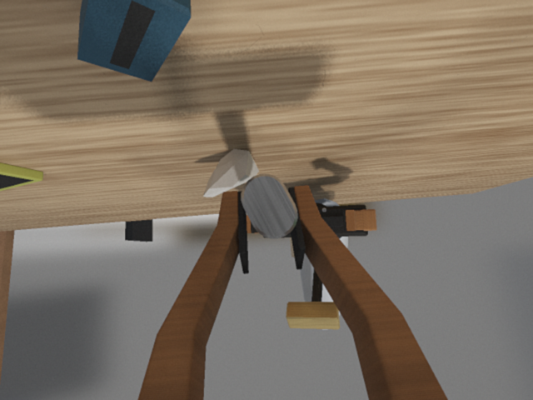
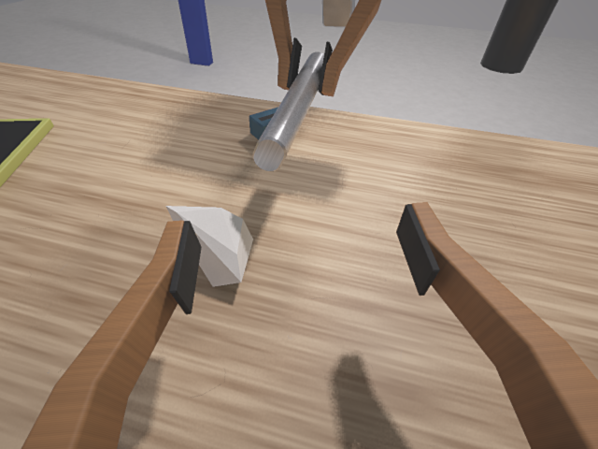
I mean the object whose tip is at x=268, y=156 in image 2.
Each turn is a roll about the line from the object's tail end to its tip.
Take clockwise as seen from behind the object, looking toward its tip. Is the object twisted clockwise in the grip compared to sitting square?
No
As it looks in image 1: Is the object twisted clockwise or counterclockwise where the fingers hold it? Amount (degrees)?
Counterclockwise, 23.4 degrees
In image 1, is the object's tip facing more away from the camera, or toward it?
Away
